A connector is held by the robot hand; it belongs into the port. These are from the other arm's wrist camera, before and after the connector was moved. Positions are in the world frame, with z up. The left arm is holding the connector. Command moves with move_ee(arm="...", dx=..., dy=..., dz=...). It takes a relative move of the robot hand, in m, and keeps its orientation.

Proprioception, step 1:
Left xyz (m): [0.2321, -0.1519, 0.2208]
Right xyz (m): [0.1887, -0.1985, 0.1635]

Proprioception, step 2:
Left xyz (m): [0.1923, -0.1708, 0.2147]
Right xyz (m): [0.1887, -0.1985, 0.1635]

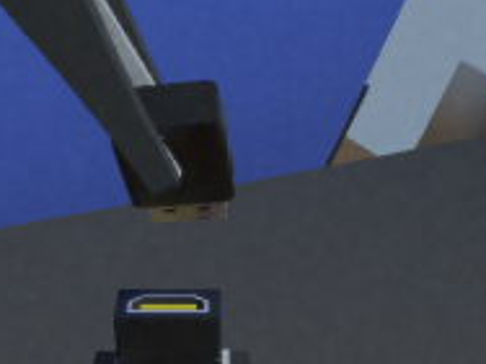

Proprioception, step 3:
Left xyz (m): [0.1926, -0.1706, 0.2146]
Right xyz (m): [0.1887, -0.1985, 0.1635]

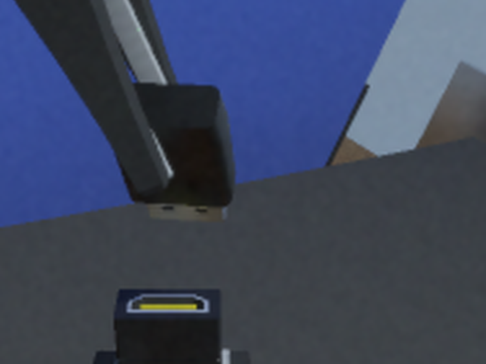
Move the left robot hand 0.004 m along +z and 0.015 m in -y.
move_ee(arm="left", dx=0.0000, dy=-0.0150, dz=0.0040)
